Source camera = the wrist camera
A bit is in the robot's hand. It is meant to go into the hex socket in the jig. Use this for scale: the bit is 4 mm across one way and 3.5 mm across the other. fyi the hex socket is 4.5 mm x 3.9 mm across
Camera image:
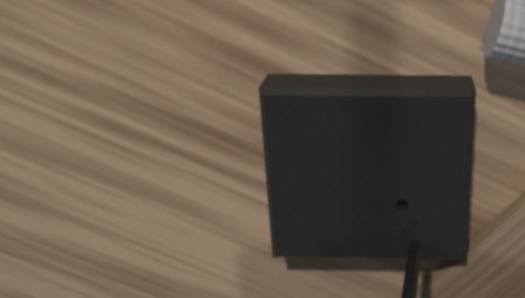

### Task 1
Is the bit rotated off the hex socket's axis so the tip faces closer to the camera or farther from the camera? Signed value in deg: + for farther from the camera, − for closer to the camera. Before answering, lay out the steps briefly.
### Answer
If it were straight, the bit would be seen about 37° from end-on
It's seen about 41° from end-on
Its rear end leans 41 - 37 = 4° farther from the camera, so its tip points closer to the camera
So: -4
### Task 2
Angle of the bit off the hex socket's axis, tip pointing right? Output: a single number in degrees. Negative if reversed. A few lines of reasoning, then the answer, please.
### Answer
Tip at [415, 244]
10 mm back along its center line: [412, 268]
If it were straight, that would be at [416, 266]
The difference has a component of 3.6 px left
At about 3.46 px/mm, that's 3.6 / 3.46 = 1.0 mm
Its rear end leans asin(1.0 / 10) = 6° that way, so its tip points right
So: +6
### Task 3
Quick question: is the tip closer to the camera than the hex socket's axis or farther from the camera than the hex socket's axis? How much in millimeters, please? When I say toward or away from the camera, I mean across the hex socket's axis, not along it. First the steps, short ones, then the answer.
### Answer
Tip at [415, 244], hex socket at [402, 205]
Gap along the axis ≈ 14.5 mm
Pushed straight in, it lands at [414, 217]
Its miss has a component of 11.9 px farther from the camera
Scale that way ≈ 2.62 px/mm
Offset = 11.9 / 2.62 = 4.5 mm
So: Farther, 4.5 mm
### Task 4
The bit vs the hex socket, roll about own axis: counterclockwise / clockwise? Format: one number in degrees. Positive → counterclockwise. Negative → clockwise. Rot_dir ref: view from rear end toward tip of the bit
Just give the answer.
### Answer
+1
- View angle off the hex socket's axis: 33°
